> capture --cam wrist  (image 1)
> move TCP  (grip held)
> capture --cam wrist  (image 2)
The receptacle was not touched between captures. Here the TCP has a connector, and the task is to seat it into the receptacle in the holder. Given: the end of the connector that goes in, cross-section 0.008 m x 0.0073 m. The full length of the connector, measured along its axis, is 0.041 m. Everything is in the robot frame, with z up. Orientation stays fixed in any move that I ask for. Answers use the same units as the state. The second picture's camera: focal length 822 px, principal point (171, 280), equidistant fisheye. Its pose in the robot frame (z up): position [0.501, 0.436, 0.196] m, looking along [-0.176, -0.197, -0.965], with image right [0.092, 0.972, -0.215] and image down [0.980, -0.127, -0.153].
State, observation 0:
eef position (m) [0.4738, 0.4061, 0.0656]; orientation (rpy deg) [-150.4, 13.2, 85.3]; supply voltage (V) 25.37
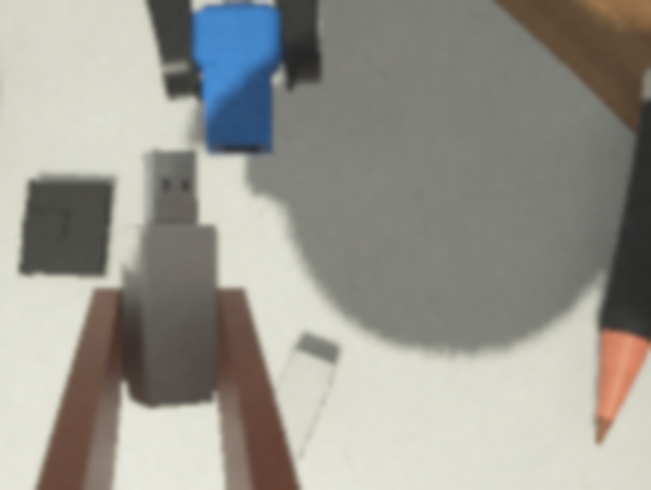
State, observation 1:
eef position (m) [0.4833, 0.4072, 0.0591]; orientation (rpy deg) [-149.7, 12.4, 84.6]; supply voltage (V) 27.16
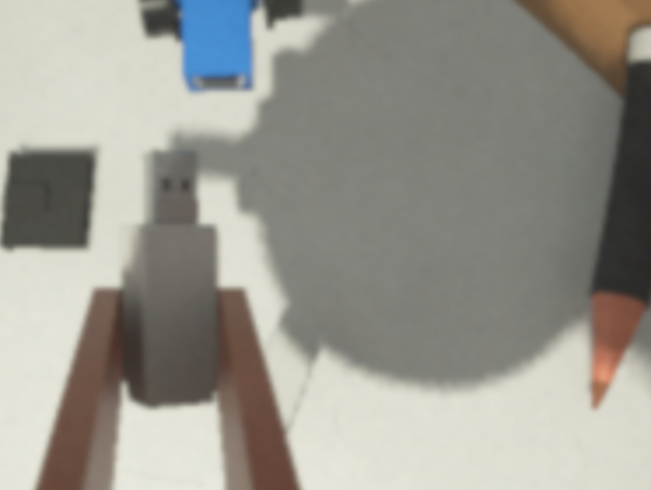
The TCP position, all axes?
[0.4833, 0.4072, 0.0591]
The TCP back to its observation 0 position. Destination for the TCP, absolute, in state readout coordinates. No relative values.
[0.4738, 0.4061, 0.0656]
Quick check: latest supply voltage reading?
27.16 V
